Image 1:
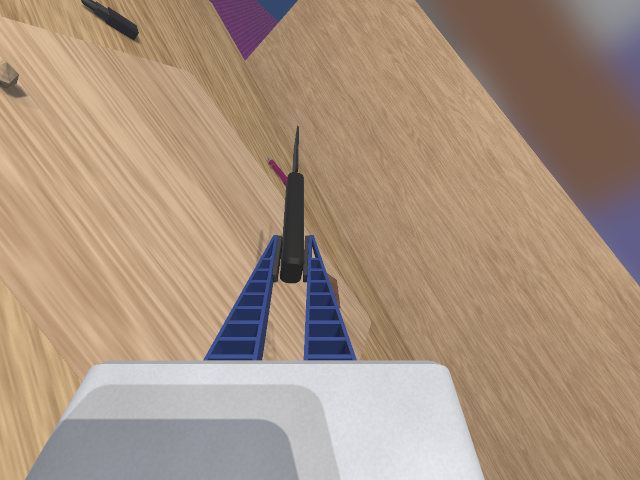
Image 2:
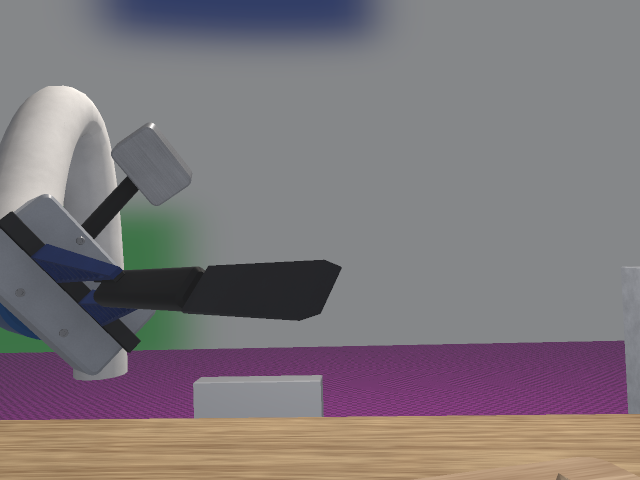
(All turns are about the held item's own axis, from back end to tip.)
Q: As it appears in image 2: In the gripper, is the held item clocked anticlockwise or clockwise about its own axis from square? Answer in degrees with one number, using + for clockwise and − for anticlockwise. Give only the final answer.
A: -11
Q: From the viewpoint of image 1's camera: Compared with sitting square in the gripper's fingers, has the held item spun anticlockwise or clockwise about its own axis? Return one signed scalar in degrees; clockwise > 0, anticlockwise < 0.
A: 11
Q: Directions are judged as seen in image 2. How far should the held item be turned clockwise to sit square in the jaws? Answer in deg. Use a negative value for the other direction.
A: 11
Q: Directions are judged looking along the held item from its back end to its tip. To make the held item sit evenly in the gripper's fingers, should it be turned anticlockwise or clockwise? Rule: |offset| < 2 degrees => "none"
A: Anticlockwise
